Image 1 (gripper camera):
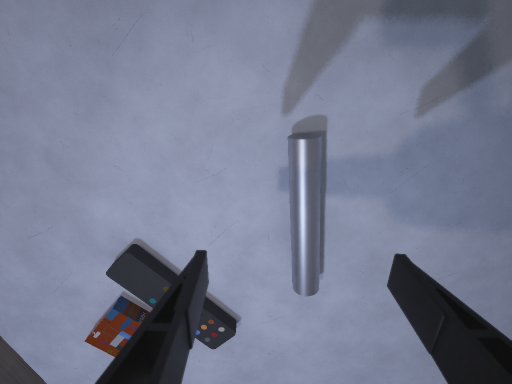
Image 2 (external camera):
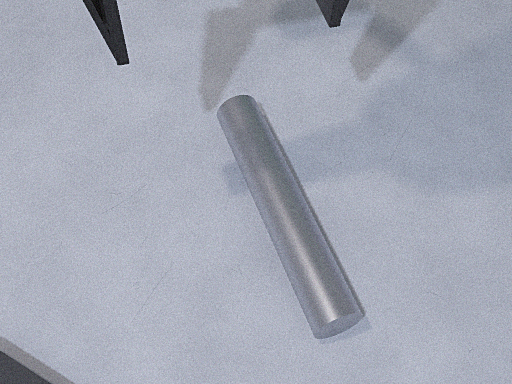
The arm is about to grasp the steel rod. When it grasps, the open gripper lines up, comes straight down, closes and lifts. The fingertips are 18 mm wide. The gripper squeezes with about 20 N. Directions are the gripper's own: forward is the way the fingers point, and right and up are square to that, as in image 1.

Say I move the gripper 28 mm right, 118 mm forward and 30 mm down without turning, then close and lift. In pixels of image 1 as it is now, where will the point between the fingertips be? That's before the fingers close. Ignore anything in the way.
(309, 215)

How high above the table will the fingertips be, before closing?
9 mm

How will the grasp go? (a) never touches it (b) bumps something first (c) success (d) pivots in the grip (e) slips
c

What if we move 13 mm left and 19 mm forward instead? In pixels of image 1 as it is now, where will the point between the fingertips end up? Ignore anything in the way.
(272, 246)

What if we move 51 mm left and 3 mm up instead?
(199, 261)
